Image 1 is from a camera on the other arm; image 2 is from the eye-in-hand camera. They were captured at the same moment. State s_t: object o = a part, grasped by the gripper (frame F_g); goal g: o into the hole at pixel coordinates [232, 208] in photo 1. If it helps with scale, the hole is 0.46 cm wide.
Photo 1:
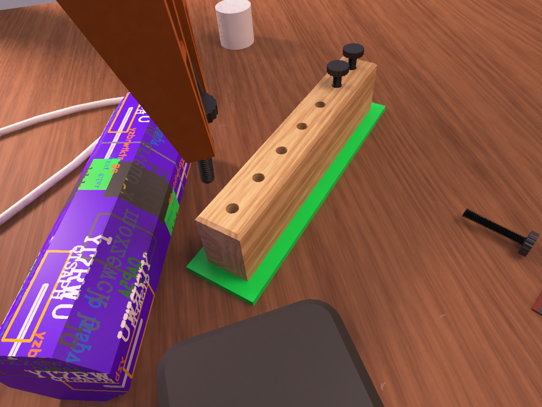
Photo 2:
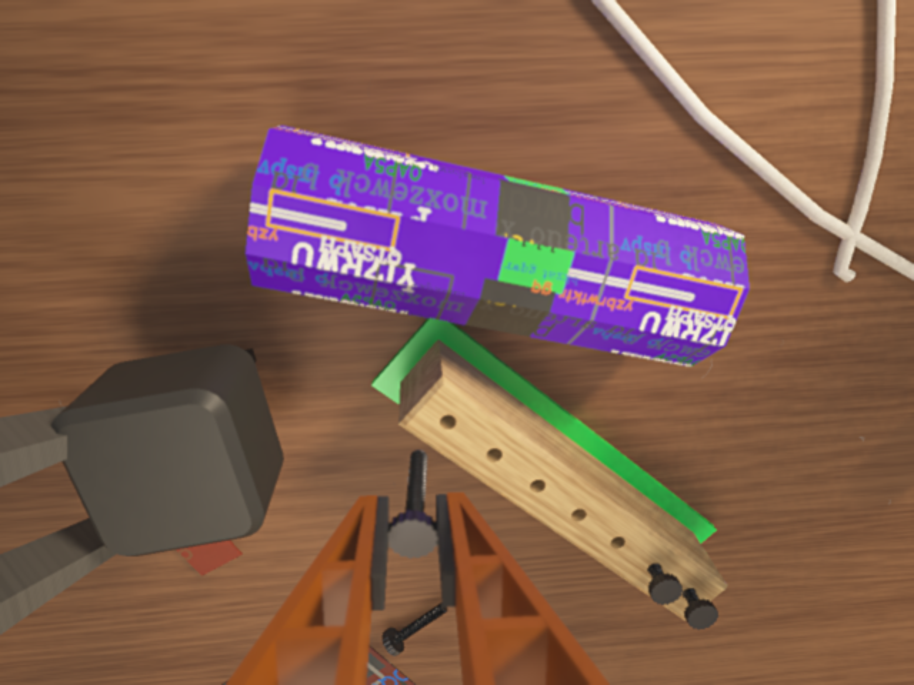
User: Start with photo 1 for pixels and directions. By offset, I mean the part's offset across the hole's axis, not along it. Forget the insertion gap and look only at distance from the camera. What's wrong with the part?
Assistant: Too close to the camera.
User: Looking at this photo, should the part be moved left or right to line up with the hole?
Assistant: It should be moved right.
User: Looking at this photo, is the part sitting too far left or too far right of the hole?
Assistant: It's sitting too far left.
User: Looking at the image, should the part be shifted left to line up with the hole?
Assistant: No
